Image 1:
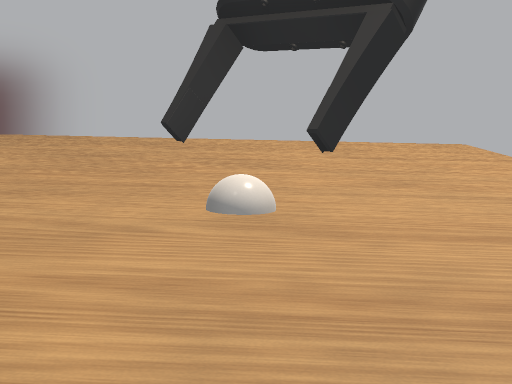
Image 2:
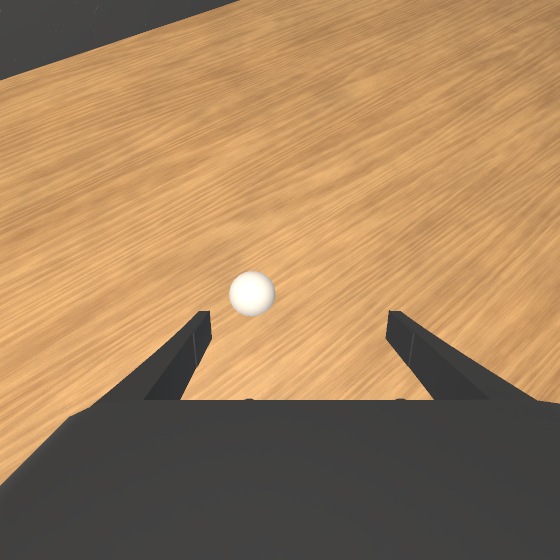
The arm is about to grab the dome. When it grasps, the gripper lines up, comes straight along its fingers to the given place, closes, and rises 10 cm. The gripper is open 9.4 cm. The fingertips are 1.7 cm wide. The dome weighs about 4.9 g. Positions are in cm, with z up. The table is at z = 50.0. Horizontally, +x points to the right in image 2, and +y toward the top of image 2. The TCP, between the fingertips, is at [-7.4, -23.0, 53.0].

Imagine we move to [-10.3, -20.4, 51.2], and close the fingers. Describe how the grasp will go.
It slips out of the fingers as they lift.

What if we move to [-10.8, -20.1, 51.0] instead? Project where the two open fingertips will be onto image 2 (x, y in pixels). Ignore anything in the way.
[171, 289] and [316, 289]

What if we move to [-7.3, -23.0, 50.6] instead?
[221, 334] and [373, 334]

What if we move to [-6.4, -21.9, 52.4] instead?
[232, 310] and [397, 309]
